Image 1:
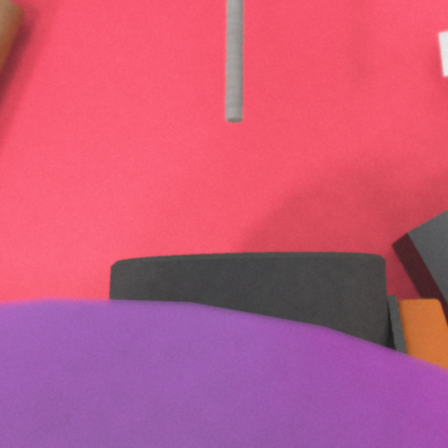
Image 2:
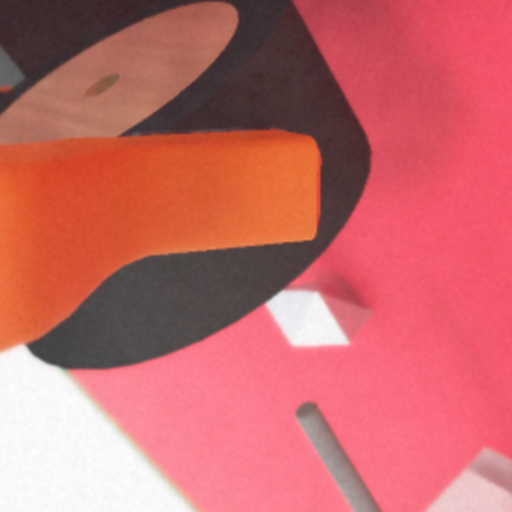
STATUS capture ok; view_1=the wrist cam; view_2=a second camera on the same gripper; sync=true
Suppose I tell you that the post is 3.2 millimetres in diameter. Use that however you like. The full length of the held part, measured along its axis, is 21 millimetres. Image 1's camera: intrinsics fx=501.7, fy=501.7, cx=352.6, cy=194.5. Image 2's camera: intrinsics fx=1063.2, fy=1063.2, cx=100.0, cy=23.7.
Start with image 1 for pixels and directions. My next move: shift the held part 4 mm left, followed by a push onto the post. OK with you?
Yes. It's already straight, so go ahead.
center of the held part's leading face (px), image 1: [255, 259]
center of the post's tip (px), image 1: [234, 121]
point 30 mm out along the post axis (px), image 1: [232, 286]
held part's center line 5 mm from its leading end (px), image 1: [255, 288]
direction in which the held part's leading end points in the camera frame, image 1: [-0.03, -0.98, 0.17]
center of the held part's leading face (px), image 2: [190, 231]
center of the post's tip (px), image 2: [305, 409]
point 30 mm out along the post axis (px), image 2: [182, 210]
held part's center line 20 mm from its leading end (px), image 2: [104, 91]
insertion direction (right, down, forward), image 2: [0.50, 0.83, 0.24]
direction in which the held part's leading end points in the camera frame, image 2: [0.50, 0.83, 0.24]
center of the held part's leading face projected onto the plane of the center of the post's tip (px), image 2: [291, 394]
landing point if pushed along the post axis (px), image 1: [255, 121]
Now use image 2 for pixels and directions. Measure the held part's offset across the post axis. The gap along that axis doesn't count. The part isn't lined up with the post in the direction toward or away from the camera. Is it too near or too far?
Too far
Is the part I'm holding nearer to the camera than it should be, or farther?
It's farther than it should be.
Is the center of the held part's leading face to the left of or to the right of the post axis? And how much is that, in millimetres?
0 mm
